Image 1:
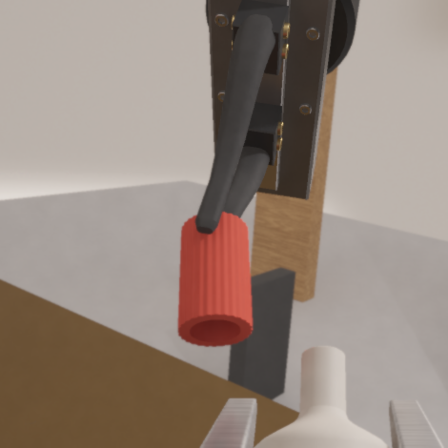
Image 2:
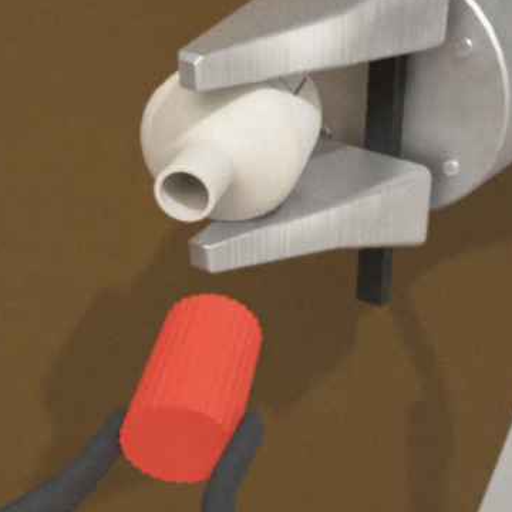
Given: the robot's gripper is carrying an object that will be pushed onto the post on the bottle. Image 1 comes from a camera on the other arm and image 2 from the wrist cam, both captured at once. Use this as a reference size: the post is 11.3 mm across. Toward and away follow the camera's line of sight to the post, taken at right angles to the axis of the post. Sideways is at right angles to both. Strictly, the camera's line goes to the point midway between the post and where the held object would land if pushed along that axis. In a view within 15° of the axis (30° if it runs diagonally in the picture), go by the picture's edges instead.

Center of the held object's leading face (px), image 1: (215, 331)
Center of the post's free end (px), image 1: (323, 355)
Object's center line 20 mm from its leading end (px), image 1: (215, 265)
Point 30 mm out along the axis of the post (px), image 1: (323, 261)
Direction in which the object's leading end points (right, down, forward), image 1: [0.10, 0.81, -0.58]
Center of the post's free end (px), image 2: (184, 194)
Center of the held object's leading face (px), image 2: (213, 332)
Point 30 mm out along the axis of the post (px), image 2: (128, 265)
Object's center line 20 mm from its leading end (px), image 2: (191, 399)
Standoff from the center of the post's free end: 3.9 mm
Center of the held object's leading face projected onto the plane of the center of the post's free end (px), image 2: (218, 322)
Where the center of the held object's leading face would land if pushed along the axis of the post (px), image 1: (213, 344)
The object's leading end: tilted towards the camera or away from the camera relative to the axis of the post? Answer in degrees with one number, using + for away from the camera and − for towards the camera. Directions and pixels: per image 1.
2.6
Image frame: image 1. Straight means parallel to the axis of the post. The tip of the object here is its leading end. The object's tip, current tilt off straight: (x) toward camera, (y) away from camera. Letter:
y
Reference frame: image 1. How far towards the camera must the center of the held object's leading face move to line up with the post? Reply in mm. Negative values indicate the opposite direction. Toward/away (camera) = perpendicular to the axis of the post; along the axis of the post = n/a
-2.7
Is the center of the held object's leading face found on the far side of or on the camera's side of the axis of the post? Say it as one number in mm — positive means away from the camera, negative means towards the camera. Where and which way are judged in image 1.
-2.7
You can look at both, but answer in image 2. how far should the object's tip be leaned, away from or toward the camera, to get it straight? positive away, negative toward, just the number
+4.1°
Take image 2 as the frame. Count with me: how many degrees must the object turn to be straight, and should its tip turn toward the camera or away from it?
4.1 degrees, away from the camera.
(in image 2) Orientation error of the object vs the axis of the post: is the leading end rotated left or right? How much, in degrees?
Left, 6.0°
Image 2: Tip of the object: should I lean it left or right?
Right.
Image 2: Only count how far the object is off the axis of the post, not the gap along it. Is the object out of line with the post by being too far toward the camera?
No
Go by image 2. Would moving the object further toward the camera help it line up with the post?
Yes
